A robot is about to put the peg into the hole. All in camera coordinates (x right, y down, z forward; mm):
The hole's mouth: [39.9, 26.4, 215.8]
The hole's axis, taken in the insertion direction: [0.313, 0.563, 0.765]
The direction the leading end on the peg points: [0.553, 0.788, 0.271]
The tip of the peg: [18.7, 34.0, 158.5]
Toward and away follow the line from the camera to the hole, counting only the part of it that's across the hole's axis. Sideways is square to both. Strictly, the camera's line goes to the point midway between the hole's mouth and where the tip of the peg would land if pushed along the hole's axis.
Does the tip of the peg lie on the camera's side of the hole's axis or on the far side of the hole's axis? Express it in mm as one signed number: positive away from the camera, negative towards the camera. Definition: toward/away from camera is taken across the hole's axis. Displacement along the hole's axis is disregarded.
-36.5

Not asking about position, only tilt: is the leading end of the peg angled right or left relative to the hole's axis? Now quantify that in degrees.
Right, 10 degrees

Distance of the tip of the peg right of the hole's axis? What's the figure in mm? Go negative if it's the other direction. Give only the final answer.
-18.0

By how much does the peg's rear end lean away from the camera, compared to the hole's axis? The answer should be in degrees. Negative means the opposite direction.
+33
